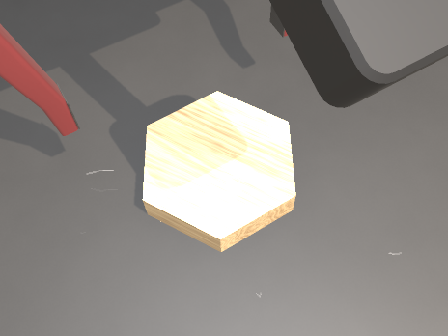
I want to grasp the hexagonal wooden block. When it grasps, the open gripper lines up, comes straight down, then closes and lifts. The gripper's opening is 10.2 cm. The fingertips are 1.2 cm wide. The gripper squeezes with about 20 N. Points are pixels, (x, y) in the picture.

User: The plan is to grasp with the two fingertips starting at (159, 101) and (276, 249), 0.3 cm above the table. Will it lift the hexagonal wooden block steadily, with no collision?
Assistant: Yes.
